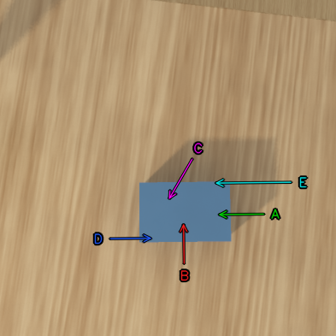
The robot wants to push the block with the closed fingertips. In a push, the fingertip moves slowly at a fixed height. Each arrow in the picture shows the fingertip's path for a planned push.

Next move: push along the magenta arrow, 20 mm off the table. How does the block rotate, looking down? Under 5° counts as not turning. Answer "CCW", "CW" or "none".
CCW

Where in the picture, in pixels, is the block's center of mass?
(183, 212)

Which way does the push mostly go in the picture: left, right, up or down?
down
